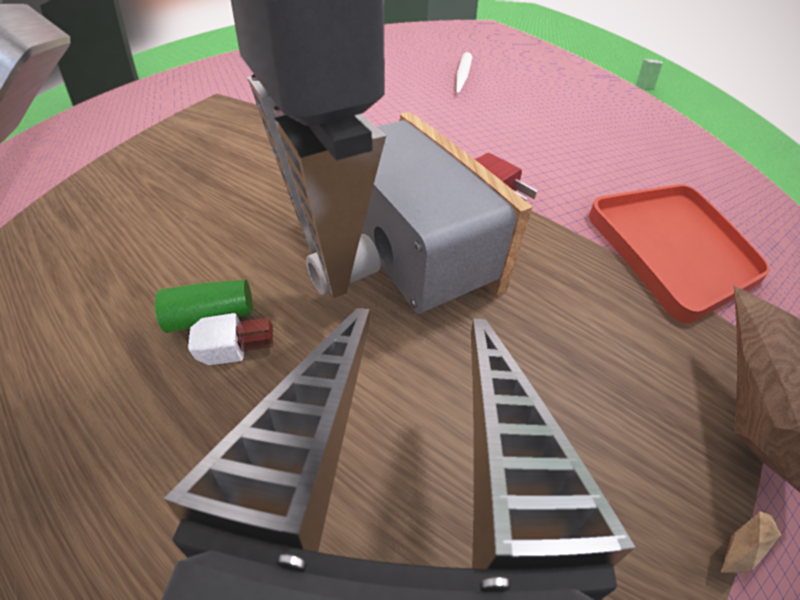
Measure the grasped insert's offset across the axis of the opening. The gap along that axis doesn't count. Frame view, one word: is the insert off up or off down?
down
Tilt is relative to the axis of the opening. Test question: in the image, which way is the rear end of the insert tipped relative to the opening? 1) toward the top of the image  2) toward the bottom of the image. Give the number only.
2
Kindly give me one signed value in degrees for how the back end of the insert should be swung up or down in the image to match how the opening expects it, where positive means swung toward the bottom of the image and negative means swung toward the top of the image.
-2°
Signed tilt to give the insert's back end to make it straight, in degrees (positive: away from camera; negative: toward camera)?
+5°
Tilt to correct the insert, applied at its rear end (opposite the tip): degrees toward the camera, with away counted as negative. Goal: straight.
-5°
